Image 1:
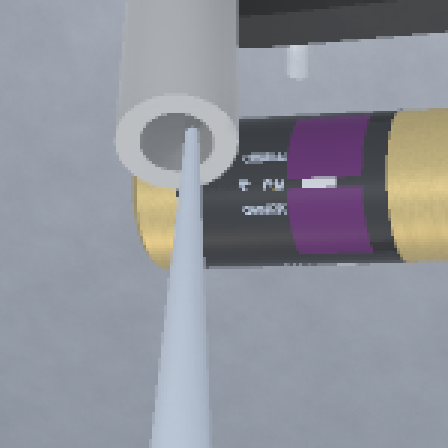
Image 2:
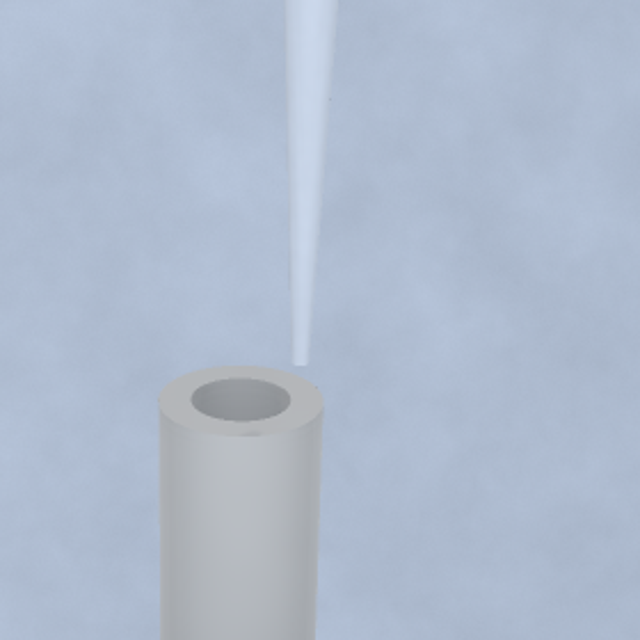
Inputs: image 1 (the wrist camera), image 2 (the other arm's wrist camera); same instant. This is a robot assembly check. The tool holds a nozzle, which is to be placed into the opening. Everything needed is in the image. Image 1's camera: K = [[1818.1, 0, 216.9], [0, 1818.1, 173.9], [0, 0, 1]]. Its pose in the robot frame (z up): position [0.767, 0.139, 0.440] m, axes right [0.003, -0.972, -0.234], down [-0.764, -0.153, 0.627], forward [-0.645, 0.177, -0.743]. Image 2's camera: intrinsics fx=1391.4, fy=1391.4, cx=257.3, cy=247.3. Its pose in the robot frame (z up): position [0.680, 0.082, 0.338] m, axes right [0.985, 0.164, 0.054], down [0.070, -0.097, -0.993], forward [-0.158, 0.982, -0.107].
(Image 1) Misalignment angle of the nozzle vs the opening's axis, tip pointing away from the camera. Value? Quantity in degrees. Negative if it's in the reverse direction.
0

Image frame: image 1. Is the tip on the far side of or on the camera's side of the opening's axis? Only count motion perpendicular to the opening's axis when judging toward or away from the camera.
camera's side

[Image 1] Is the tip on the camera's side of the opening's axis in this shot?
yes

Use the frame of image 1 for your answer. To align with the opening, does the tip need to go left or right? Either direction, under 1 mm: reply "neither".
left

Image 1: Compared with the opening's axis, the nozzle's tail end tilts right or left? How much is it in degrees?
0°
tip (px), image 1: [192, 132]
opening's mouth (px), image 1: [176, 142]
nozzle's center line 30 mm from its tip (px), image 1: [183, 387]
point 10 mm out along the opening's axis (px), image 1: [174, 216]
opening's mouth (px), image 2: [241, 399]
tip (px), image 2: [300, 362]
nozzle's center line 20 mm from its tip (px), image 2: [309, 52]
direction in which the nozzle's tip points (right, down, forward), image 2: [-0.02, 0.95, 0.32]
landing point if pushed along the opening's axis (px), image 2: [298, 414]
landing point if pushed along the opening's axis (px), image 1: [192, 106]
